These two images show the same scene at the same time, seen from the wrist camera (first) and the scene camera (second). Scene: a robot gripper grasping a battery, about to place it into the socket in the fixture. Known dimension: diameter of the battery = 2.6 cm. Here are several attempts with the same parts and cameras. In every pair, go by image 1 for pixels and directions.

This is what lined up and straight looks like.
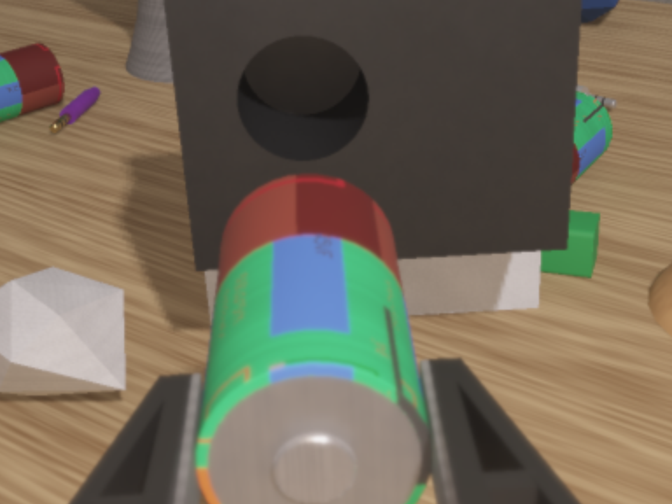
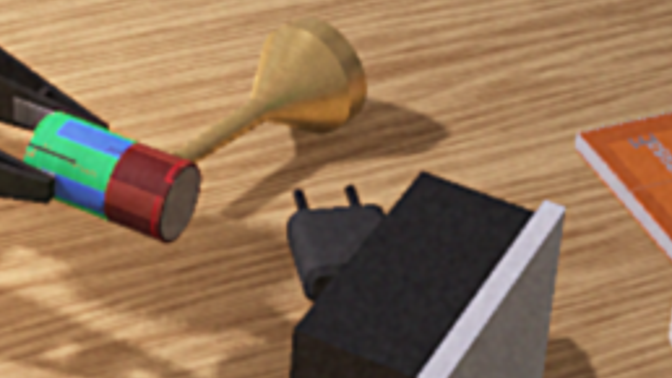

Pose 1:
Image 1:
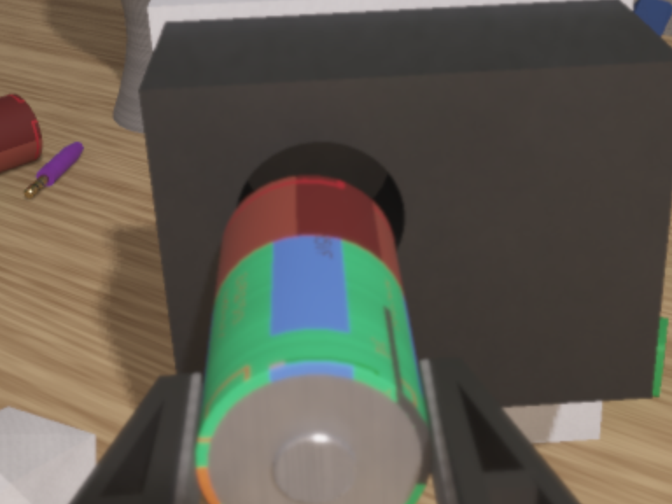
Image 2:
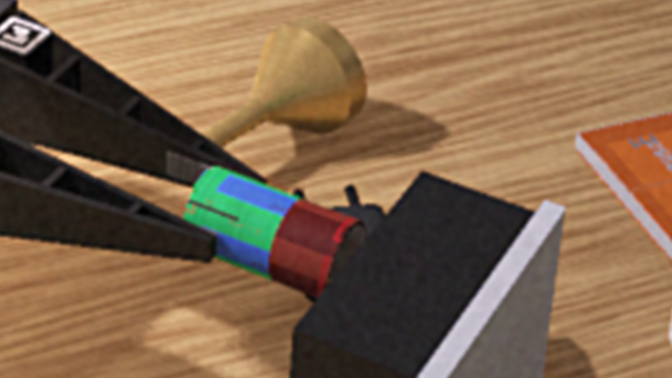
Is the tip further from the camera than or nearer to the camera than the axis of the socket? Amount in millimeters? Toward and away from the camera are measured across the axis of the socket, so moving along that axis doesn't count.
0 mm
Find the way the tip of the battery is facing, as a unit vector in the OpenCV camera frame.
[-0.05, -0.45, 0.89]

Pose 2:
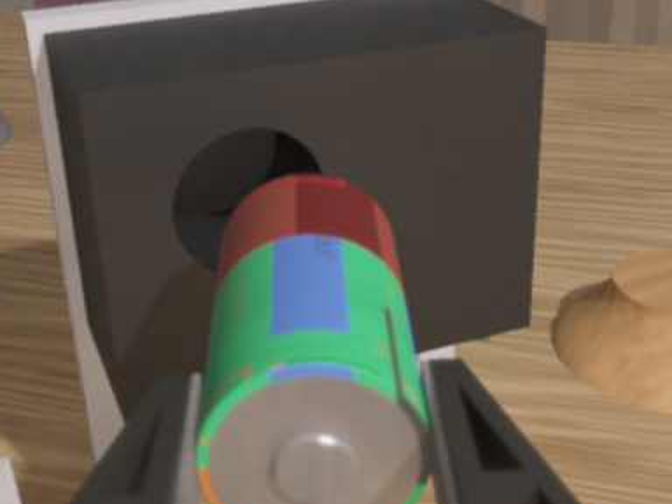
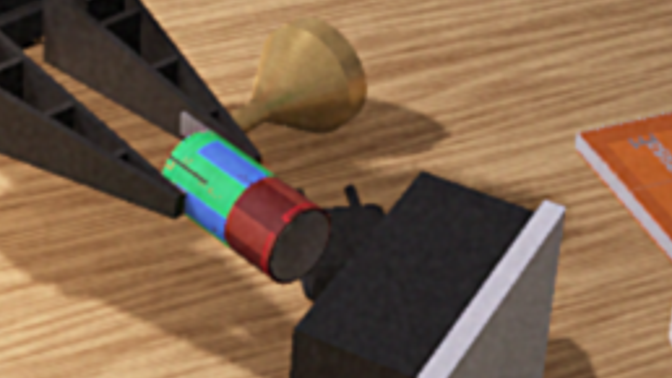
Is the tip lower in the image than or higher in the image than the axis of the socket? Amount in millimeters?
Higher, 2 mm
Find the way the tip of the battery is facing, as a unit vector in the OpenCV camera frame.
[-0.05, -0.45, 0.89]
